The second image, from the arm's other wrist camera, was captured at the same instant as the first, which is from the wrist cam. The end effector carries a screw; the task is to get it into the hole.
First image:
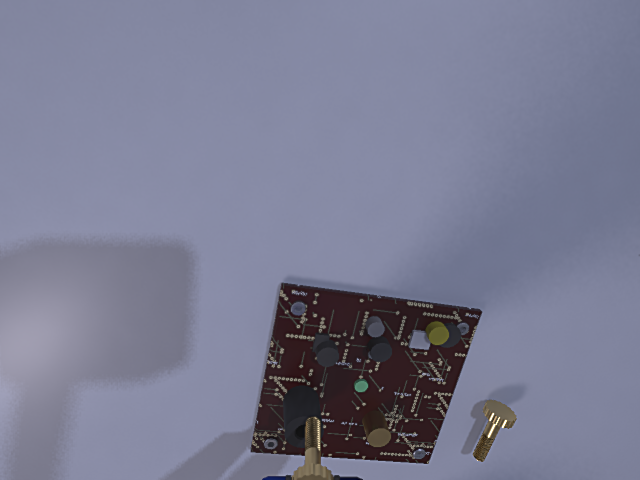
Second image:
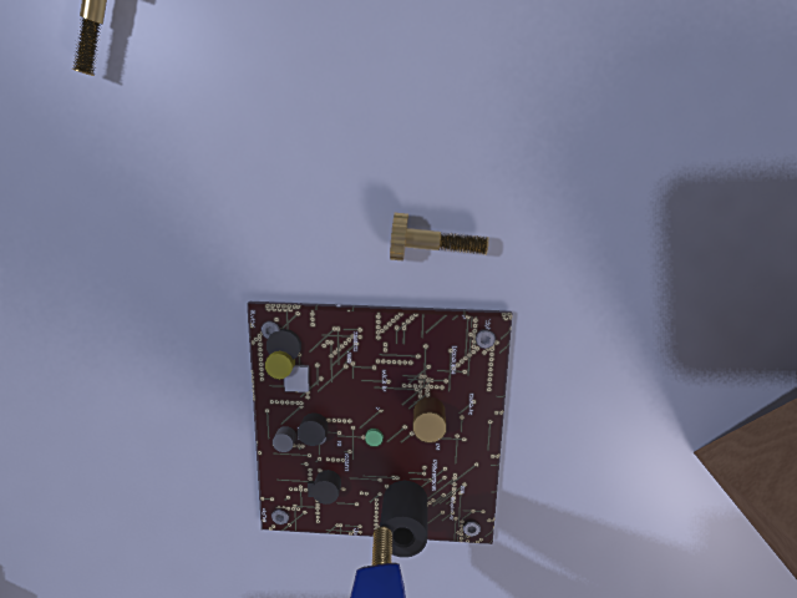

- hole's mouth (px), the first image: (304, 432)
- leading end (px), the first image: (313, 422)
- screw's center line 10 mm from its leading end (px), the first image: (312, 454)
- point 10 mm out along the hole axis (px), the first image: (307, 463)
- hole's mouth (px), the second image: (402, 537)
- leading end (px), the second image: (382, 533)
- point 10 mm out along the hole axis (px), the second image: (400, 574)
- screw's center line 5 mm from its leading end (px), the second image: (381, 552)
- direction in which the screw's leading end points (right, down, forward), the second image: [0.00, -0.37, 0.93]
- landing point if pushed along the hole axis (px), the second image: (382, 530)
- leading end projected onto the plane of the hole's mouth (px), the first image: (312, 419)

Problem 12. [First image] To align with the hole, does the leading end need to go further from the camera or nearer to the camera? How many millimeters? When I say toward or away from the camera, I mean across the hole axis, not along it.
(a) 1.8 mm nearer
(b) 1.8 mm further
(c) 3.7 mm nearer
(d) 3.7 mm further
d

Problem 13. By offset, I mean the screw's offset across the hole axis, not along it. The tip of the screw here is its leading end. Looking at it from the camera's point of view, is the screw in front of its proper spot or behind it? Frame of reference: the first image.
front

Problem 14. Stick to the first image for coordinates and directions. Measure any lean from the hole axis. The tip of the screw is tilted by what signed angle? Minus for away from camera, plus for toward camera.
+2°

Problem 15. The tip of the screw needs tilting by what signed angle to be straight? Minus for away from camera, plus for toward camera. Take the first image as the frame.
-2°

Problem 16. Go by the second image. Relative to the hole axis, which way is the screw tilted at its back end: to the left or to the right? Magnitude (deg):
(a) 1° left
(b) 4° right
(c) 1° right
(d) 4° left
b
